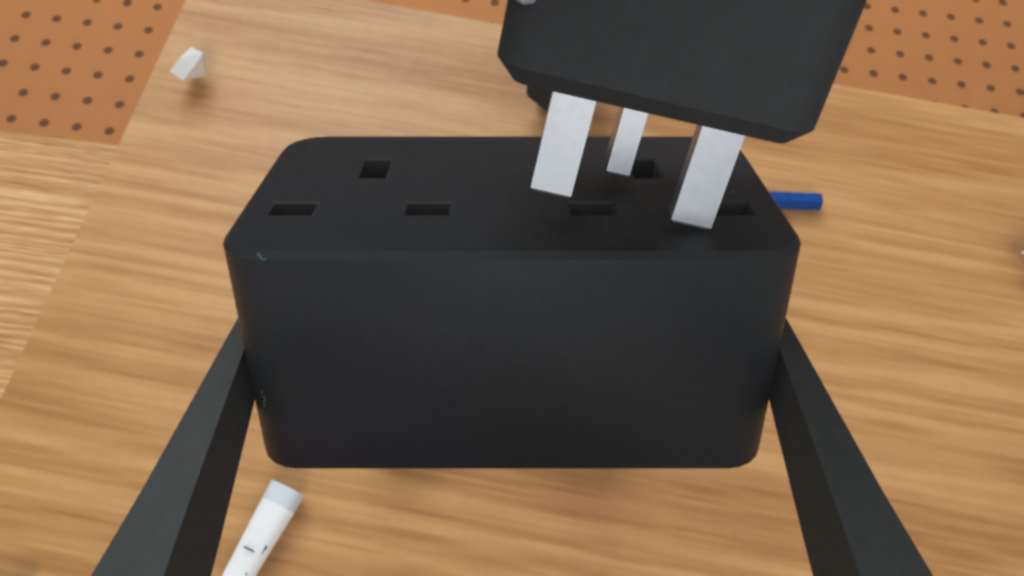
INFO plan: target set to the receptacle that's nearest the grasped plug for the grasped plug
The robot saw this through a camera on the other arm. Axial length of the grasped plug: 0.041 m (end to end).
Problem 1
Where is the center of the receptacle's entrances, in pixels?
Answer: (650, 184)

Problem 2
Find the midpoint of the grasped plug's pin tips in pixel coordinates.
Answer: (617, 183)

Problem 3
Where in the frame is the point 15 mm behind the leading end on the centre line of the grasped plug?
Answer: (643, 95)

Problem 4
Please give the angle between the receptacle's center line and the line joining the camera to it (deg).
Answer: 67 deg

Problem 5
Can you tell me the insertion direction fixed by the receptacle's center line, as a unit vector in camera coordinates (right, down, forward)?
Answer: [0.00, 0.86, 0.51]

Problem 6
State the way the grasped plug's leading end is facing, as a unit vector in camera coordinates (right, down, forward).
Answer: [-0.20, 0.85, 0.49]

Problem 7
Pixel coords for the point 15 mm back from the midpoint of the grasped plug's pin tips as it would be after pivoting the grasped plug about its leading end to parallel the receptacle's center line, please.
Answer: (624, 94)

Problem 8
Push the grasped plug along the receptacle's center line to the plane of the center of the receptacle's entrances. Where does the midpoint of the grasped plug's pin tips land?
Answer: (616, 197)

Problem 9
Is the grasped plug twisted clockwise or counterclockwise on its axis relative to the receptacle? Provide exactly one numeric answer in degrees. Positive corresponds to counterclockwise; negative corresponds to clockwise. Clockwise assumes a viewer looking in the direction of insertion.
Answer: -5

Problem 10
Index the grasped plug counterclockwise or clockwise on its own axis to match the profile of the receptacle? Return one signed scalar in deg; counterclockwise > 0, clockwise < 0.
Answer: 5

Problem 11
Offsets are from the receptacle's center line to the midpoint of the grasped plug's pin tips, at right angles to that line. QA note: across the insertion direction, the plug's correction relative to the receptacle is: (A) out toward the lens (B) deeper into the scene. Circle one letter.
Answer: B

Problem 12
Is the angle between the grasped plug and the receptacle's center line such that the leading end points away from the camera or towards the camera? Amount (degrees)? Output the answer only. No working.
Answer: towards, 3 deg

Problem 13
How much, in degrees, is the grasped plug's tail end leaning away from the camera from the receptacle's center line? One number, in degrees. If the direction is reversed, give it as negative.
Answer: 3

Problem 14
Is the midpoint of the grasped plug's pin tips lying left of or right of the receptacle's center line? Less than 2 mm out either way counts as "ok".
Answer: left

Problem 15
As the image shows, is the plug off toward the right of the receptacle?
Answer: No

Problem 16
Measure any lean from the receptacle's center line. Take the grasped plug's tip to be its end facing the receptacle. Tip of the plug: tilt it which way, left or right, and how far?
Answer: 11° to the right
